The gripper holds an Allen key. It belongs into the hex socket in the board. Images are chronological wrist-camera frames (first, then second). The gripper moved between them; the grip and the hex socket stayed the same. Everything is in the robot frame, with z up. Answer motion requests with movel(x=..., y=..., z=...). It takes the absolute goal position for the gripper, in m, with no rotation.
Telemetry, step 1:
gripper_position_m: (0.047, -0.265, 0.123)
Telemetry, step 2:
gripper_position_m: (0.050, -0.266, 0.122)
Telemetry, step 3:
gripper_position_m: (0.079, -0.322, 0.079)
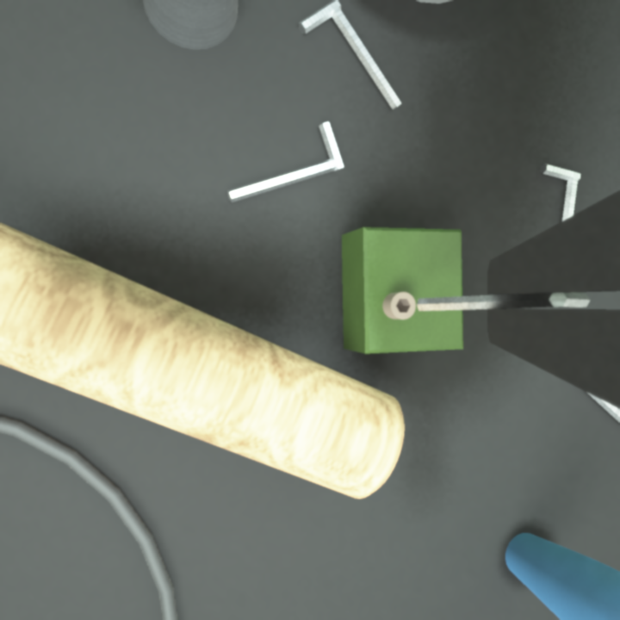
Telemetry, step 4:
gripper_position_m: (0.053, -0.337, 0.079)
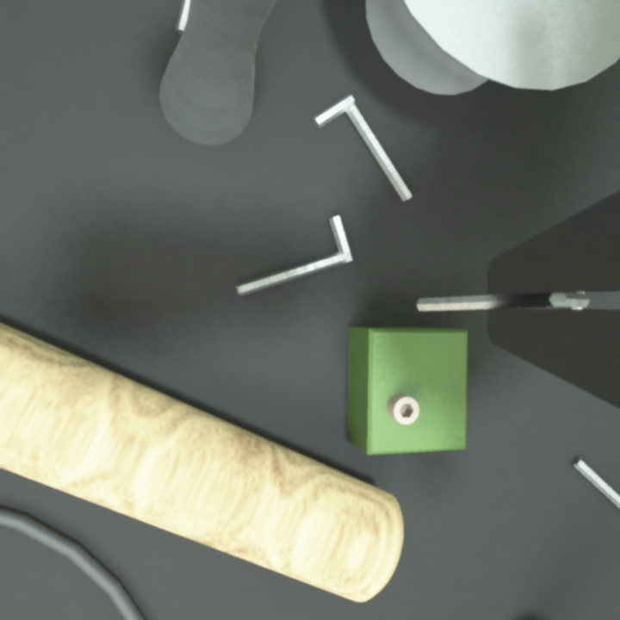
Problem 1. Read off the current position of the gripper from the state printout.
(0.053, -0.337, 0.079)
